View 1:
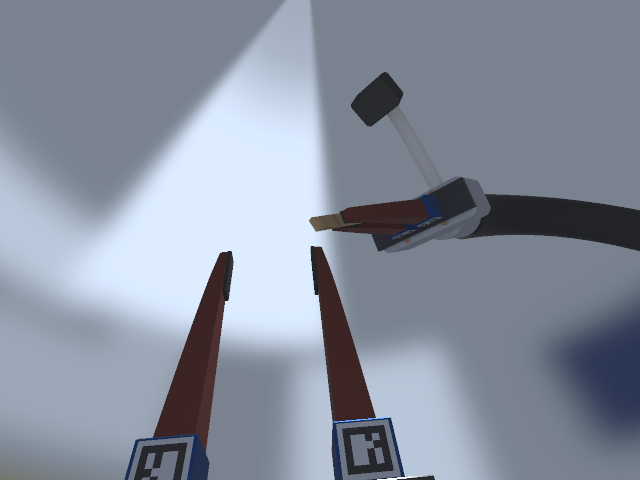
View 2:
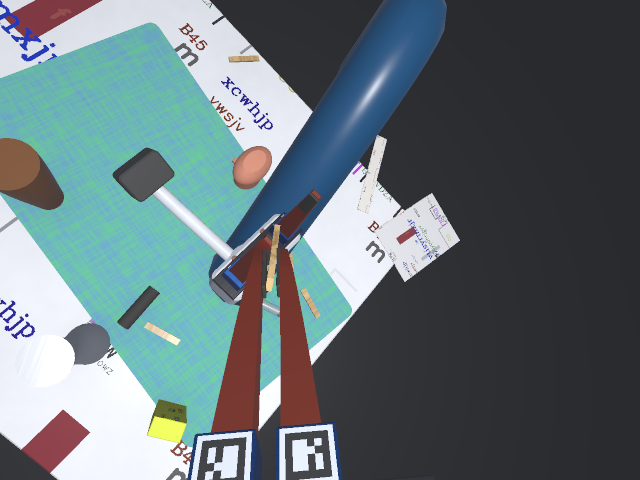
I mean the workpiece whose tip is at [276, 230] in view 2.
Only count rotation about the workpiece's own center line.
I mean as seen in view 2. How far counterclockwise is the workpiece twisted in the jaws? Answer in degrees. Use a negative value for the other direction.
-12.8
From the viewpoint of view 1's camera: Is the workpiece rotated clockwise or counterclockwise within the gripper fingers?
Counterclockwise
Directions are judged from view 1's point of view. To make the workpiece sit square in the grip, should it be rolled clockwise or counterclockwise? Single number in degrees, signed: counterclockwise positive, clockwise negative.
-12.8
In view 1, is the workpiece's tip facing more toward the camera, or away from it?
Toward
